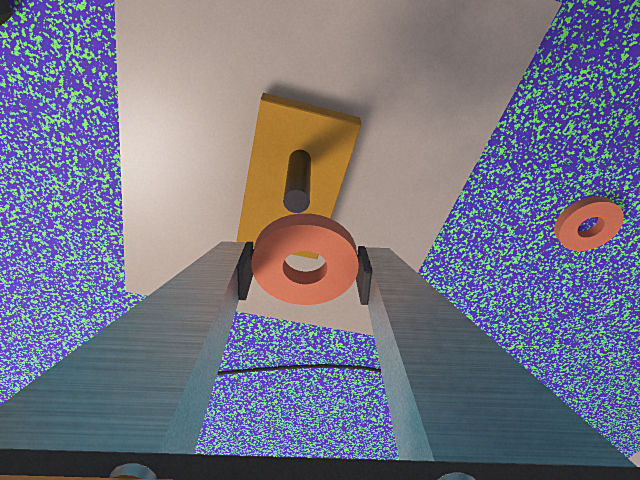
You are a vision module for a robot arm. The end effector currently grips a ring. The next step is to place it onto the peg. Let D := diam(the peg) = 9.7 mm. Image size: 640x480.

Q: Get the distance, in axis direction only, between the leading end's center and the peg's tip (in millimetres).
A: 29.9 mm
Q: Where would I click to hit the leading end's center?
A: x=305, y=255
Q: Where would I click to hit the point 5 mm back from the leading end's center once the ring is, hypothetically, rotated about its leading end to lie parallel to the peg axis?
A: x=305, y=266
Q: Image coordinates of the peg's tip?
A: x=296, y=201
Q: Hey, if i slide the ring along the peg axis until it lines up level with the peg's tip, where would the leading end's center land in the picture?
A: x=307, y=203
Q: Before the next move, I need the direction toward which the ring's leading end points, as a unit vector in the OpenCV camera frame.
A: [0.01, -0.61, 0.79]
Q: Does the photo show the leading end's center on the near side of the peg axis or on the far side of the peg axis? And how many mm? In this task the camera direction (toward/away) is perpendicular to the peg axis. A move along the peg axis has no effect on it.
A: Far side, 0.5 mm
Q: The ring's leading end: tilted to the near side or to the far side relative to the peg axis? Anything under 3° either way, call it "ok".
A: ok
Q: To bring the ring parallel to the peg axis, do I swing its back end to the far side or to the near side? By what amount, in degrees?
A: Near side, 1.6°
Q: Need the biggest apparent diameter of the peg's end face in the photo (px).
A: 27 px
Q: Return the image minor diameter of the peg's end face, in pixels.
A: 23 px
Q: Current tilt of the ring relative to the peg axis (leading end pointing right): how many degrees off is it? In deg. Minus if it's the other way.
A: -0.2
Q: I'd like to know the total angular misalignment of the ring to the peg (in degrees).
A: 1.6°
